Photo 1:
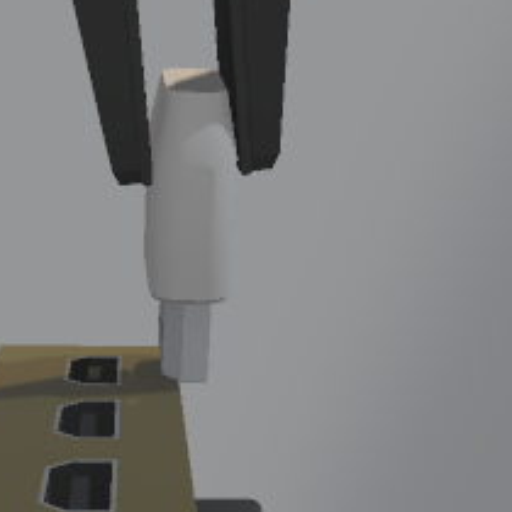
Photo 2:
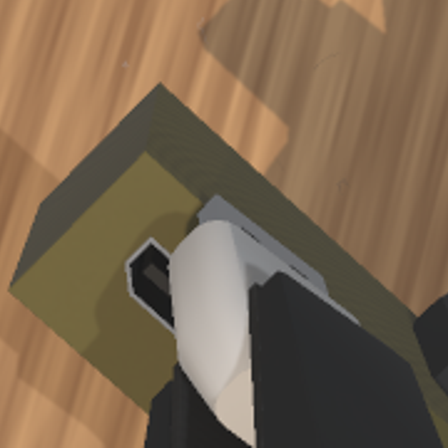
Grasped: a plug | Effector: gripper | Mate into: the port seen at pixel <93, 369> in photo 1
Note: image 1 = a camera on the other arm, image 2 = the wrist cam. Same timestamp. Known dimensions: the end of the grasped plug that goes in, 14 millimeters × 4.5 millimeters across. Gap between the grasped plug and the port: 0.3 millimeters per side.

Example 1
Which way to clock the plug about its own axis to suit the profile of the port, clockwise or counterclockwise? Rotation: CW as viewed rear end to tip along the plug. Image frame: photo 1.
Clockwise

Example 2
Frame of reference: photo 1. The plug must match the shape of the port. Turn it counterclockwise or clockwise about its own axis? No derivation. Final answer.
Clockwise

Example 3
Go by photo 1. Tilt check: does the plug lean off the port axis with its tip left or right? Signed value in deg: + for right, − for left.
-1.5

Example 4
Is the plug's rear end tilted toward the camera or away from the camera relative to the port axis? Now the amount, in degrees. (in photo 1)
7.6 deg toward

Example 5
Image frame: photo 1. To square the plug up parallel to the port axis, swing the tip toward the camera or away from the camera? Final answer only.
Toward
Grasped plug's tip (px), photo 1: (181, 360)
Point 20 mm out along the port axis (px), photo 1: (92, 177)
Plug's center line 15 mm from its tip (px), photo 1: (187, 220)
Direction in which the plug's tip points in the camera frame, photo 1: [-0.03, 0.91, 0.41]
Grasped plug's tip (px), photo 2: (254, 250)
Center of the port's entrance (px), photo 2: (187, 308)
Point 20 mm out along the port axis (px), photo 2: (177, 418)
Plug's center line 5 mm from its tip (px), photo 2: (260, 276)
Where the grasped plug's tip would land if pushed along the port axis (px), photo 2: (254, 245)
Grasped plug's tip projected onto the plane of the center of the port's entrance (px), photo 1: (181, 370)
